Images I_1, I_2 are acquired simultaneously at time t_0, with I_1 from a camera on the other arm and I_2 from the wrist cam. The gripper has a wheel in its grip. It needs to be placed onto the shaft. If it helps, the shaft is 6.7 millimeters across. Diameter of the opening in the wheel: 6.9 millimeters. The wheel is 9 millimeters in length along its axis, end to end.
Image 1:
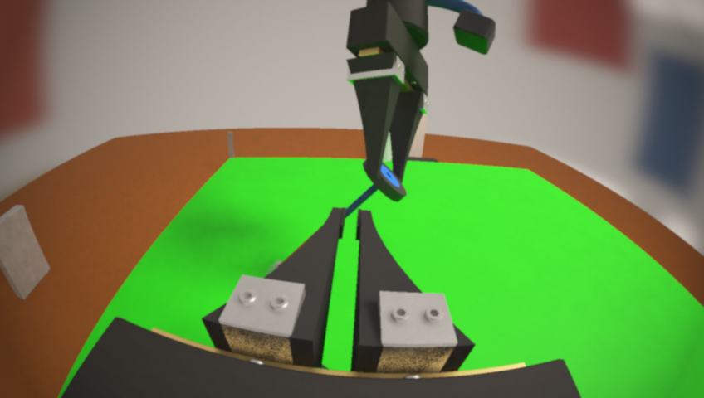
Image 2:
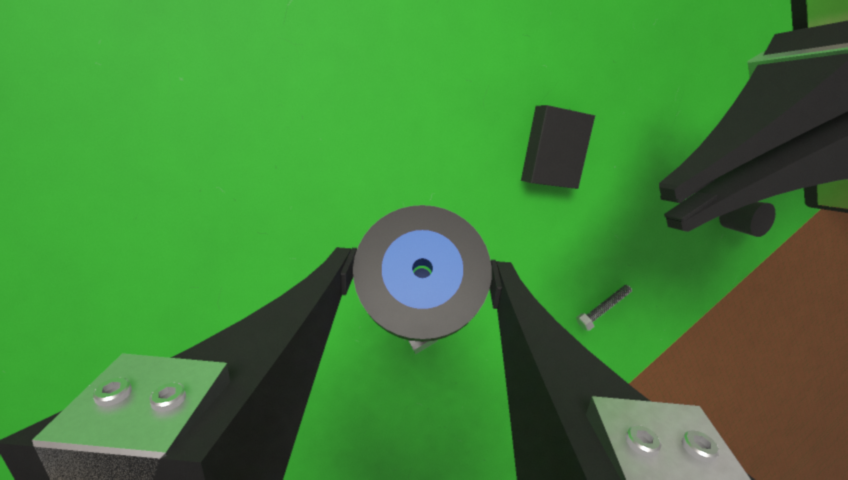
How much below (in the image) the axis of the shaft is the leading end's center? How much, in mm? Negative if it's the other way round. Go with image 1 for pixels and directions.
0.0
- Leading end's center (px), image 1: [380, 182]
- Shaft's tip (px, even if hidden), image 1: [379, 183]
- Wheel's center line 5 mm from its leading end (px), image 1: [385, 178]
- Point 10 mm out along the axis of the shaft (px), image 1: [387, 176]
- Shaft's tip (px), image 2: [421, 276]
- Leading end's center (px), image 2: [422, 275]
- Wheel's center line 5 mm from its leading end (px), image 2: [422, 271]
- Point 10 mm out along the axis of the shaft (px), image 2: [422, 269]
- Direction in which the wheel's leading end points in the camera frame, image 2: [-0.02, 0.34, 0.94]
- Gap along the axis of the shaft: 2.2 mm
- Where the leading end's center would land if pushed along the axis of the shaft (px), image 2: [422, 276]
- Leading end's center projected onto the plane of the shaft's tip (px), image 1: [379, 183]
